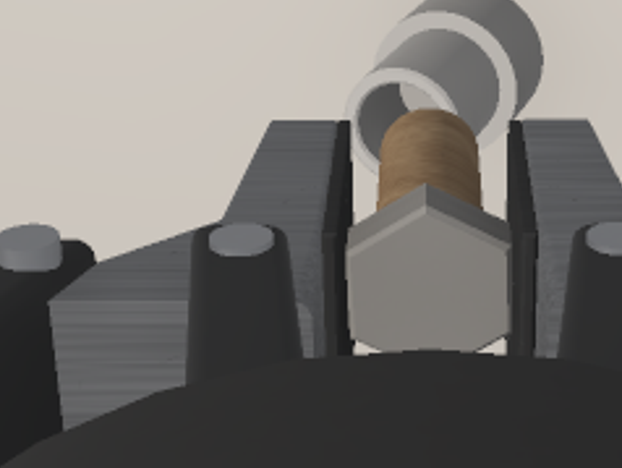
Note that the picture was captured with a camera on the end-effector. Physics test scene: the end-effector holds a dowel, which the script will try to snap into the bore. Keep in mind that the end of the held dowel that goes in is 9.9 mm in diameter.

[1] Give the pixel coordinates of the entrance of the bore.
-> (400, 128)
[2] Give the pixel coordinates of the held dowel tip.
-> (429, 148)
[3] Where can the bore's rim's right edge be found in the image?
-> (445, 135)
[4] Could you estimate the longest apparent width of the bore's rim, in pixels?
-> 94 px
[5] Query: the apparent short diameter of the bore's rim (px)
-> 81 px
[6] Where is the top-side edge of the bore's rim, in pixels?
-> (400, 84)
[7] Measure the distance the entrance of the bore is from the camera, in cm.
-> 17.6 cm
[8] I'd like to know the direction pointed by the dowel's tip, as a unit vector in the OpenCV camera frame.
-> [0.02, -0.44, 0.90]
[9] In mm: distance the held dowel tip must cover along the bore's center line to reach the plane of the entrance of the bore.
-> 9.0 mm
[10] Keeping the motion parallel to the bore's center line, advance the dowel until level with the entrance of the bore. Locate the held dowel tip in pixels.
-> (457, 118)
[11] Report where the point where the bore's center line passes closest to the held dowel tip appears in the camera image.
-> (370, 159)
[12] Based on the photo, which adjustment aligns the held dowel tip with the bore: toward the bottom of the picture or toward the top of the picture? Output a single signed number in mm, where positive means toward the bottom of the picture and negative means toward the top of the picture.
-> +2.1
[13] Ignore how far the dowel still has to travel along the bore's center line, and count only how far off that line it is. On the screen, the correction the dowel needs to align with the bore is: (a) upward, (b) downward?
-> (b) downward
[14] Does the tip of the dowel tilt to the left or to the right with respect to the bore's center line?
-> left
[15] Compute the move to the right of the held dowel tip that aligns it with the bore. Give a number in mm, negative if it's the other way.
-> -6.4
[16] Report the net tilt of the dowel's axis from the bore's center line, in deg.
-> 19 degrees
